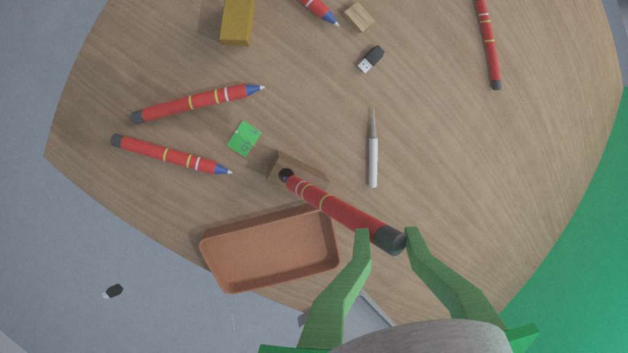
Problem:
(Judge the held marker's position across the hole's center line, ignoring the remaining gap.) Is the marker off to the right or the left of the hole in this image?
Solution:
The left
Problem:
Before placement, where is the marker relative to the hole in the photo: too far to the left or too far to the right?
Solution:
It's too far to the left.
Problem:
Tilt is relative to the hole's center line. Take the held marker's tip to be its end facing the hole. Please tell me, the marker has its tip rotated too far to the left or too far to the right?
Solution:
Too far to the left.
